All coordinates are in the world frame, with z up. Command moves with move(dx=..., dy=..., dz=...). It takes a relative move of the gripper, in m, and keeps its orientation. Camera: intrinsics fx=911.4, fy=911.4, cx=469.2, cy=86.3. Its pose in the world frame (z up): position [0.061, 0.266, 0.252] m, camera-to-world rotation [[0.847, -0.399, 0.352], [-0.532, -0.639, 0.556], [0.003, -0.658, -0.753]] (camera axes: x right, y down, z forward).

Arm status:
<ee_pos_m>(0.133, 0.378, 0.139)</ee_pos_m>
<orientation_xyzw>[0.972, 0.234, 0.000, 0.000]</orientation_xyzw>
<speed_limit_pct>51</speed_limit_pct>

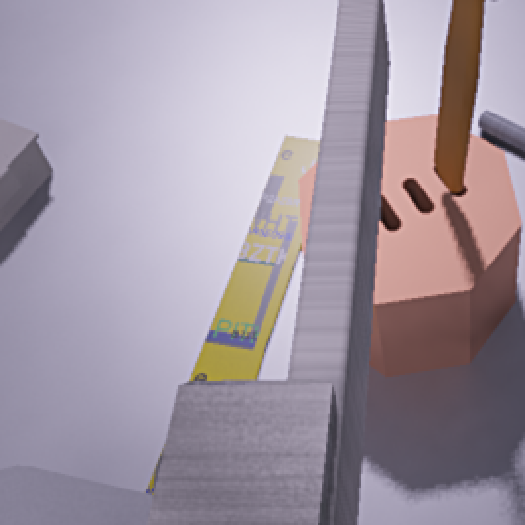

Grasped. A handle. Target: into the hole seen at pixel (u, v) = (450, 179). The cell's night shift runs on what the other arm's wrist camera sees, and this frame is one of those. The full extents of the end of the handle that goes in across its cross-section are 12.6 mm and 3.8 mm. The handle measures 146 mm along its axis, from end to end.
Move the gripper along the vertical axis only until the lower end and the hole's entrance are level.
move(dx=0.000, dy=0.000, dz=-0.005)

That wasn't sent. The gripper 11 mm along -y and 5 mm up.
move(dx=0.000, dy=-0.011, dz=0.005)
